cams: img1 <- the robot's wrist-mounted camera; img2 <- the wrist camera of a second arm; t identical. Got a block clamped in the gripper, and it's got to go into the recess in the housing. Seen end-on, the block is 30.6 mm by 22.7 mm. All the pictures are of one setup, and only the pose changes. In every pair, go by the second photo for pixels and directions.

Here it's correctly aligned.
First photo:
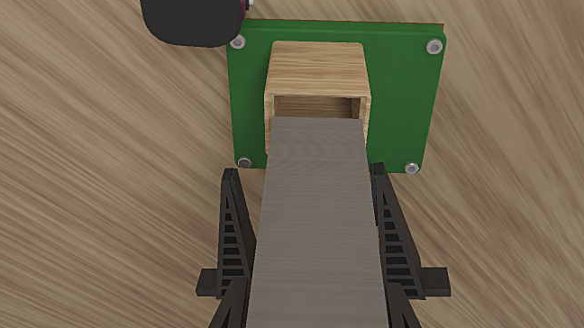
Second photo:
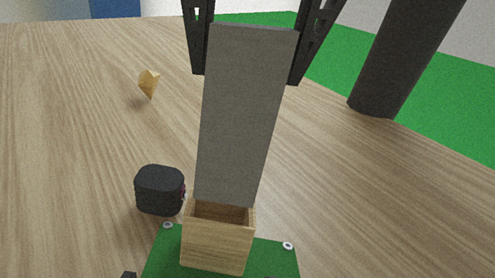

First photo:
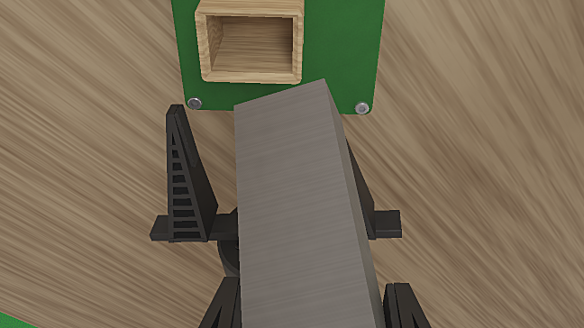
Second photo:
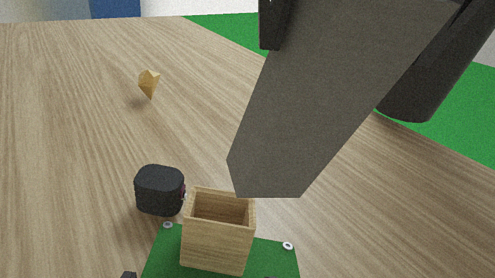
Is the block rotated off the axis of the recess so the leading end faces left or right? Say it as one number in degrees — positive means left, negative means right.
10.0
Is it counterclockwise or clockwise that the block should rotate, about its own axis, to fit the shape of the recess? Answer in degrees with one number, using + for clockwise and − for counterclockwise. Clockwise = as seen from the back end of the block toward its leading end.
19.1
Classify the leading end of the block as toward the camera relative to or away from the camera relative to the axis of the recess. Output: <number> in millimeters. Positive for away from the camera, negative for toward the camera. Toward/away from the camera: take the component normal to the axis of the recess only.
-7.4
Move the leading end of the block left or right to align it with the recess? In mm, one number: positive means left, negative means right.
16.9
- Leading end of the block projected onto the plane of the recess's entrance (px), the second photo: [250, 221]

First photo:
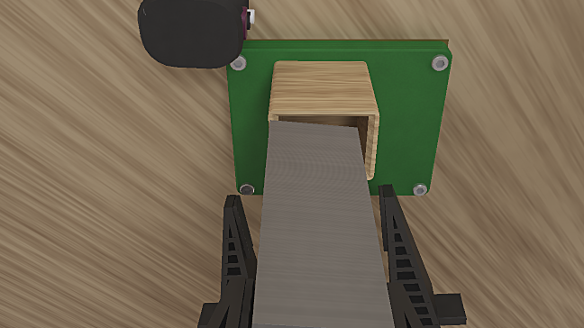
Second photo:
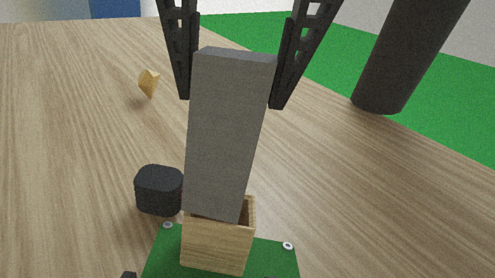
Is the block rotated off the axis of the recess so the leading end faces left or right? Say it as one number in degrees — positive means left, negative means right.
0.5
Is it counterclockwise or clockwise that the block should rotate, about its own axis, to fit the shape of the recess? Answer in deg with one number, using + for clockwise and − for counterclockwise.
-6.2
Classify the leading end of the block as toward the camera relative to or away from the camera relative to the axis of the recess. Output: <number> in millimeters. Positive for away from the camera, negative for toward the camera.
-1.1
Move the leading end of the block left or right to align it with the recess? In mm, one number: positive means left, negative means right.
-4.6
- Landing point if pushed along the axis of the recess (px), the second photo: [212, 204]

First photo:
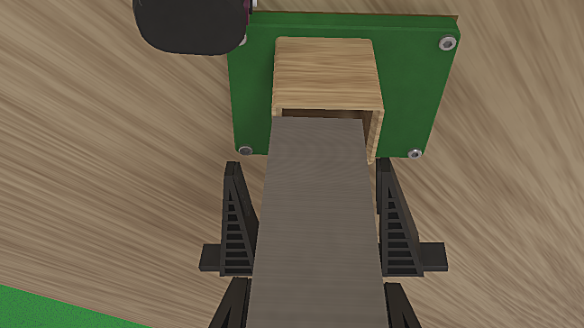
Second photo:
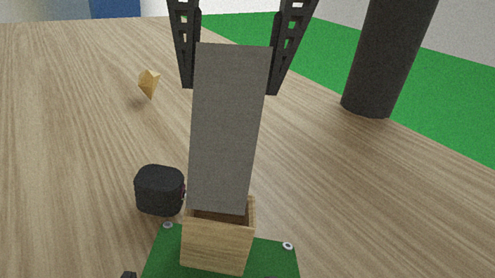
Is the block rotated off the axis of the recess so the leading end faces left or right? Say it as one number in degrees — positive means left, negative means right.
-2.3
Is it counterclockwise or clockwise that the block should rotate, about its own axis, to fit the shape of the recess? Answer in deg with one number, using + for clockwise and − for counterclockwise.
1.1
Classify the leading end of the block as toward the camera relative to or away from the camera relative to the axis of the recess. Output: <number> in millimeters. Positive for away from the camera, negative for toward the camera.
-0.9
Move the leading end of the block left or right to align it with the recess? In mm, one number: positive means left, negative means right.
-3.4
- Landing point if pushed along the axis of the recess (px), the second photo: [215, 205]
